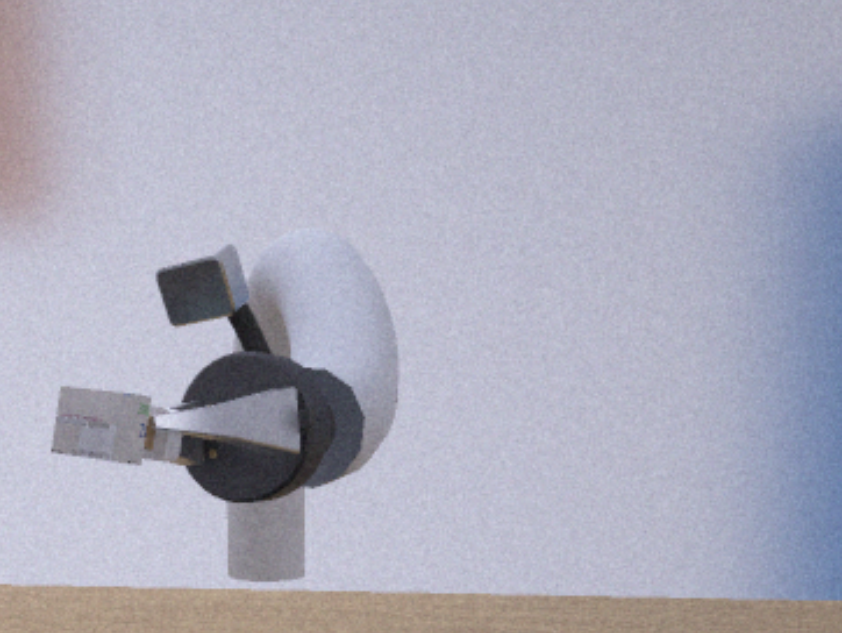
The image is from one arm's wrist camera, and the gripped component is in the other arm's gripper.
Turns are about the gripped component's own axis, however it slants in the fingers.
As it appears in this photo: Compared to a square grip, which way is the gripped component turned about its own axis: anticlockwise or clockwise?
Clockwise
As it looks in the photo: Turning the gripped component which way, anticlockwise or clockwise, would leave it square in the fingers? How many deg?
13° anticlockwise
